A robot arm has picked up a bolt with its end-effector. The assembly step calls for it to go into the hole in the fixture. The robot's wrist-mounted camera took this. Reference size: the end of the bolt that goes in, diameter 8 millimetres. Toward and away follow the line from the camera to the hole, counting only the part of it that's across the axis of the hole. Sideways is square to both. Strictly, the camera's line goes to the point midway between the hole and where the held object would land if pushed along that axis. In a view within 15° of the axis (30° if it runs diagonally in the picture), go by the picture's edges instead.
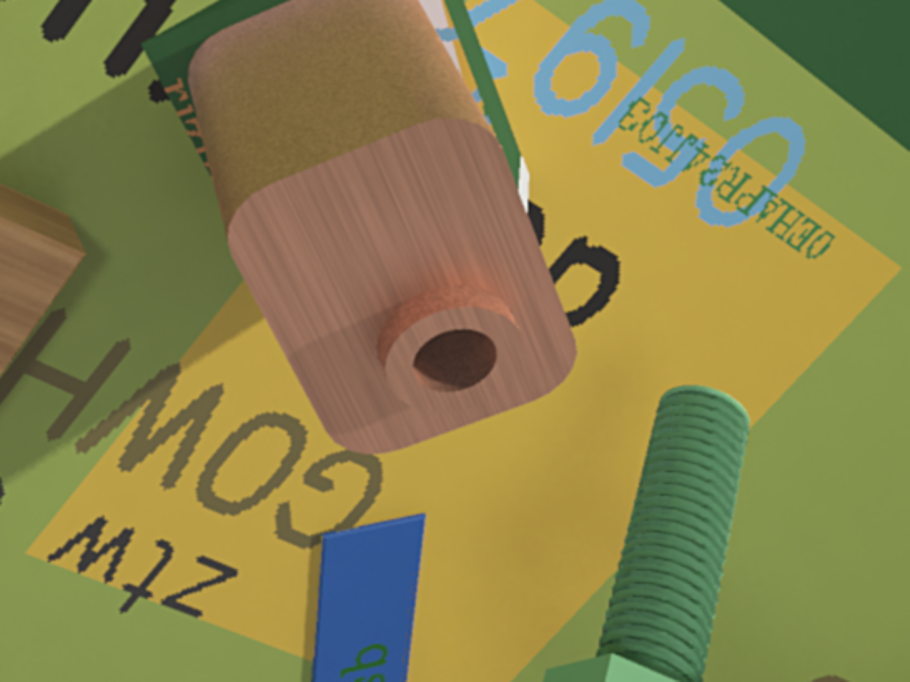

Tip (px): (704, 412)
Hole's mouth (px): (454, 361)
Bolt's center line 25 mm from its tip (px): (652, 649)
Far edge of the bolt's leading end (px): (714, 440)
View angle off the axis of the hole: 46°
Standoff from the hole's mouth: 26 mm
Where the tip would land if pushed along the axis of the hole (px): (599, 239)
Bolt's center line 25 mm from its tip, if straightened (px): (846, 647)
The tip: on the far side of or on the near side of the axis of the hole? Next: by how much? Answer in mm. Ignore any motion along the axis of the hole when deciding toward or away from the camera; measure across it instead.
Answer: Near side, 8 mm
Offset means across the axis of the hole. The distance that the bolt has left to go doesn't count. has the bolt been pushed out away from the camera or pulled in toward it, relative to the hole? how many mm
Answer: pulled in toward the camera, 8 mm
